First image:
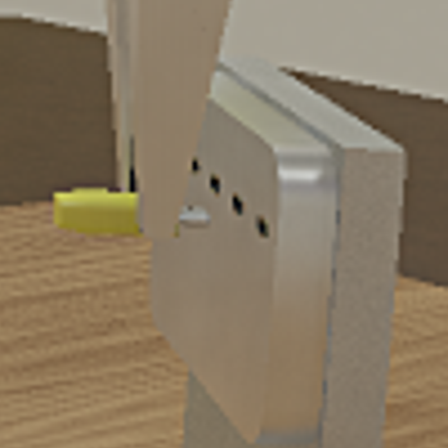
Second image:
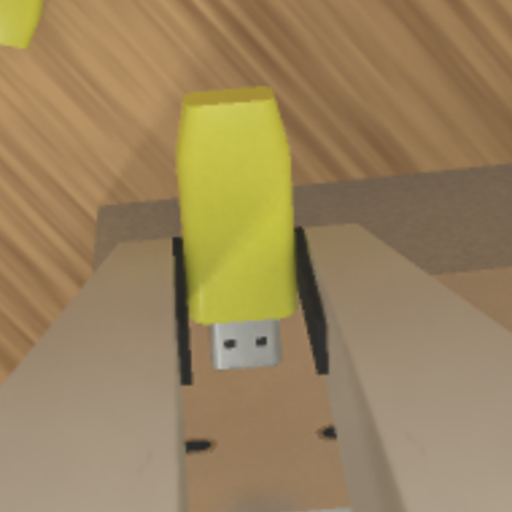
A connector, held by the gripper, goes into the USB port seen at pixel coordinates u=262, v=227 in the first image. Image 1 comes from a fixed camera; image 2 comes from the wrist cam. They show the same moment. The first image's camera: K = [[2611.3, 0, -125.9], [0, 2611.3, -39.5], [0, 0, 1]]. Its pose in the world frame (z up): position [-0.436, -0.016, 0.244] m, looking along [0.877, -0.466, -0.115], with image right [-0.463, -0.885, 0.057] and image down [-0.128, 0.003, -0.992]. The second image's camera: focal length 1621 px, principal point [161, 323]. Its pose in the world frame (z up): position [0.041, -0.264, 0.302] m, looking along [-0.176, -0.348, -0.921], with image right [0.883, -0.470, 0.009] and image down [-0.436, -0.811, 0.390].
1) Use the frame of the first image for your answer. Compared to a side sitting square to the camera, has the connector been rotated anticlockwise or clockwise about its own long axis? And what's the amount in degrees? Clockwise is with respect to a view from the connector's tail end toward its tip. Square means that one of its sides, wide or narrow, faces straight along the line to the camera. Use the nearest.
Can't tell exactly from this view: somewhere between 27° clockwise and 27° anticlockwise. A closer look or another angle would help.

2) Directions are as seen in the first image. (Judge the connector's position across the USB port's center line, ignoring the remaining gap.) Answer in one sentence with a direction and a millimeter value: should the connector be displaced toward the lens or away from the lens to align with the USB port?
It should be displaced 9.3 mm toward the lens.

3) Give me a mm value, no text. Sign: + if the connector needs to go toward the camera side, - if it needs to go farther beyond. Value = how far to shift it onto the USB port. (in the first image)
9.3

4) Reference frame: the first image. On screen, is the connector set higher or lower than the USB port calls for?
higher

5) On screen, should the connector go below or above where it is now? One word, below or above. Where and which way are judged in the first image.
below

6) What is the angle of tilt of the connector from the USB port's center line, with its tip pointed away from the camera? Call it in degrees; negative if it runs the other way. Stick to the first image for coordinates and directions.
-1

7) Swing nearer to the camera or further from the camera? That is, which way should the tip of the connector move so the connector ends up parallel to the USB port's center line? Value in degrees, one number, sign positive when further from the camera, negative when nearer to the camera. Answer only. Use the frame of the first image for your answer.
1
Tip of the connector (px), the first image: [206, 217]
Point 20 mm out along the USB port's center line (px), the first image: [169, 223]
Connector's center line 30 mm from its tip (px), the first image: [67, 211]
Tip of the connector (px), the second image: [246, 364]
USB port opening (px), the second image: [175, 448]
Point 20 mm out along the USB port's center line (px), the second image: [157, 294]
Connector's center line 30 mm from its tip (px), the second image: [229, 117]
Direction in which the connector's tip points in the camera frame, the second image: [0.08, 0.92, 0.39]
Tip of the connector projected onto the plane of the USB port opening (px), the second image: [253, 439]
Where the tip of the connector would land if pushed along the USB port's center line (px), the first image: [251, 218]

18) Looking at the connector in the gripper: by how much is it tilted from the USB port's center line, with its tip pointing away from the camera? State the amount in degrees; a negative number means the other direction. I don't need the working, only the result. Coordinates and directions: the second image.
0
